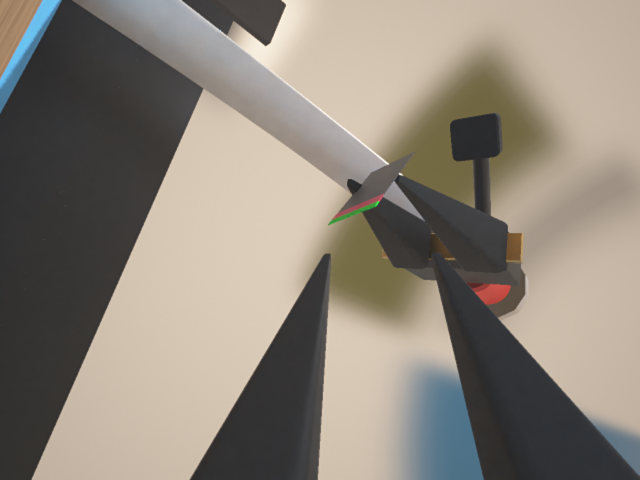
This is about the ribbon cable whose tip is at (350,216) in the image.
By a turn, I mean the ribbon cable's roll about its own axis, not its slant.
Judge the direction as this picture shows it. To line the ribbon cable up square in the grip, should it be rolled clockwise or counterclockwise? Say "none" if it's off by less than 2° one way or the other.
clockwise
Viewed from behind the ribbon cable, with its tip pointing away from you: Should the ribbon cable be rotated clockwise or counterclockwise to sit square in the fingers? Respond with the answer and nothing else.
counterclockwise
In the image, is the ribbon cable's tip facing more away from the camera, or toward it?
toward
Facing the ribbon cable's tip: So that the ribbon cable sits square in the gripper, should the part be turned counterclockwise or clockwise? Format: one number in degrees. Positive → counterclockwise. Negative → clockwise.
-18
